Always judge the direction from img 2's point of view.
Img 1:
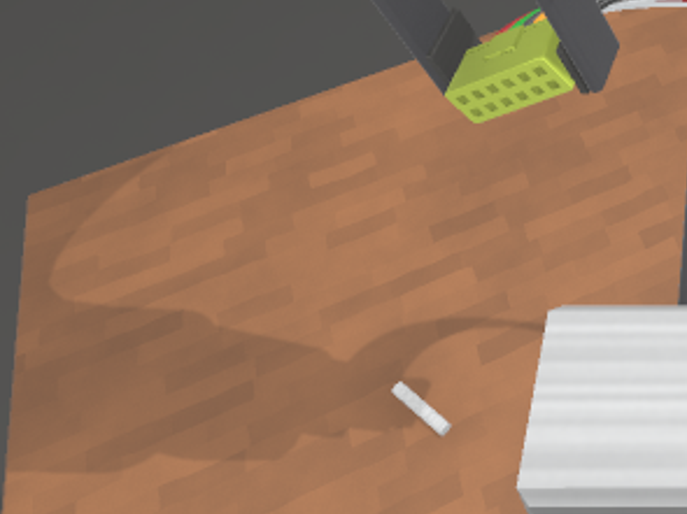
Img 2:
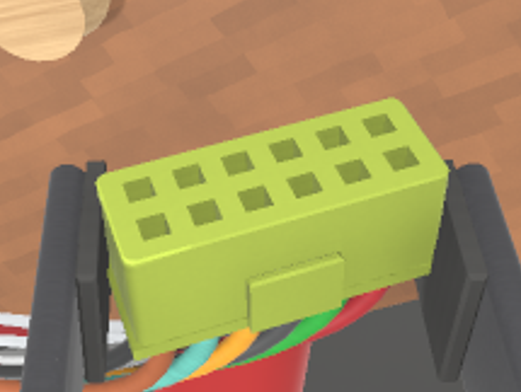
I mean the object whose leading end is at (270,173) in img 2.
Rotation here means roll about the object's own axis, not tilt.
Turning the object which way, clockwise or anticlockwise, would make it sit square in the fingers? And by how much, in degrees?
clockwise, 17°
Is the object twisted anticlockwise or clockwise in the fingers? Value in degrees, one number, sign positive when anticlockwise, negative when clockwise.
17
